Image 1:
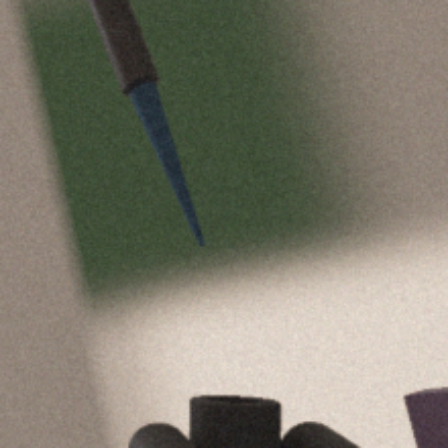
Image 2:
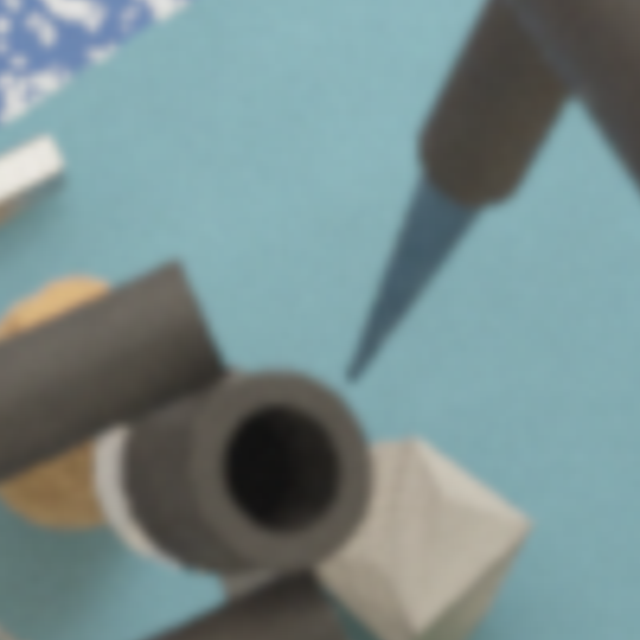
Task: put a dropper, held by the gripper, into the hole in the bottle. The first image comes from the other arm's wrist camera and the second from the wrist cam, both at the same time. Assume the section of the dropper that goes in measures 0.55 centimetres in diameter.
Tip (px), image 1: (202, 245)
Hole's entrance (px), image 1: (234, 399)
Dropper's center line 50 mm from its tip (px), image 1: (114, 17)
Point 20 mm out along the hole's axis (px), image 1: (236, 287)
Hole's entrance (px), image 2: (281, 468)
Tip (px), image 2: (352, 376)
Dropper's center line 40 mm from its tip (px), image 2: (493, 113)
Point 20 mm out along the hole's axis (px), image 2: (314, 468)
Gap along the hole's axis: 27.8 mm
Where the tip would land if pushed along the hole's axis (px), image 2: (303, 386)
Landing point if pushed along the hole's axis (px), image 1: (200, 396)
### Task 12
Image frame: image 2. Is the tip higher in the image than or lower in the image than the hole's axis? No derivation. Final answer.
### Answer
Higher
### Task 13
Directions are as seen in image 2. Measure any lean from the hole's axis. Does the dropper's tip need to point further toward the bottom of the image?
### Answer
No
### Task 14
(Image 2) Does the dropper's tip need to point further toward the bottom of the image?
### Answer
No
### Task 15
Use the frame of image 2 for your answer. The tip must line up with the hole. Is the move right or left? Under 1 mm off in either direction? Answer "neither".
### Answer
Left
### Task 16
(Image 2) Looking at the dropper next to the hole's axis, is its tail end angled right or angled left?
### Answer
Right
